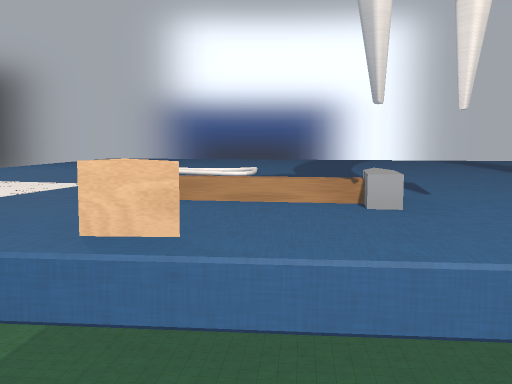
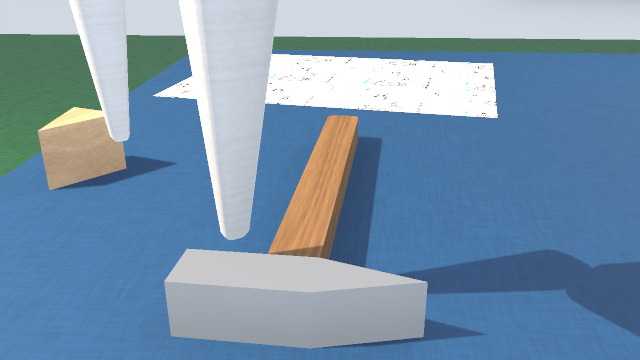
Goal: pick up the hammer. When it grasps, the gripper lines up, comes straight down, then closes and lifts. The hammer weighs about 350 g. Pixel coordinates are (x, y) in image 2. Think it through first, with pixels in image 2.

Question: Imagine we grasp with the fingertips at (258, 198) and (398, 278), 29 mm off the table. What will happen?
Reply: Way in: clear.
Between the pads: nothing. They close 6 mm short of it.
Answer: The fingers miss it, and close on air.
